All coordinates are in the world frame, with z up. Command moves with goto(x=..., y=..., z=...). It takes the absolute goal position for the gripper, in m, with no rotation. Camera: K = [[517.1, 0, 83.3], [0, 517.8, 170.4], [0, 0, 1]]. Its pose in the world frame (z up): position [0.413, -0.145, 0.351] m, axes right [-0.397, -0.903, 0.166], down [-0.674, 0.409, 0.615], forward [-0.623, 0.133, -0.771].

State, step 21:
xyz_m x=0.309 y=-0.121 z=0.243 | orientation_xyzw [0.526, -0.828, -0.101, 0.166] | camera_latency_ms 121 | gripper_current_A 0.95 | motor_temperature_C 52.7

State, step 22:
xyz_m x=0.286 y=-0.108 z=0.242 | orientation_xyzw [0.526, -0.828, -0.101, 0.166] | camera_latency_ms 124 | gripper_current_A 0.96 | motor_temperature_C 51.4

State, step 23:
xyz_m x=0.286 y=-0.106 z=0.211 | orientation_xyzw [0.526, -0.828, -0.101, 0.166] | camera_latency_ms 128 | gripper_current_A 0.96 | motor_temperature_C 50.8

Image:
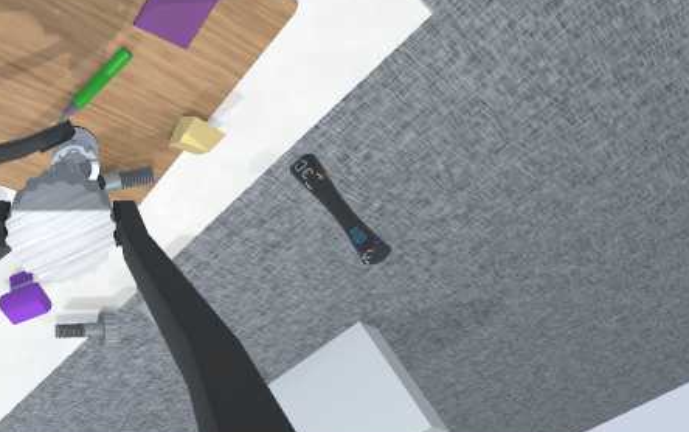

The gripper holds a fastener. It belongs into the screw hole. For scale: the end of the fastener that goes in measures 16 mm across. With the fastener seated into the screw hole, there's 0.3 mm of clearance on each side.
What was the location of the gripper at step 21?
x=0.309 y=-0.121 z=0.243
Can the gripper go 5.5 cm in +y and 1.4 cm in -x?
goto(x=0.272, y=-0.051, z=0.211)
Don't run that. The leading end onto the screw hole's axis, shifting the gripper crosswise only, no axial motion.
goto(x=0.284, y=-0.110, z=0.212)
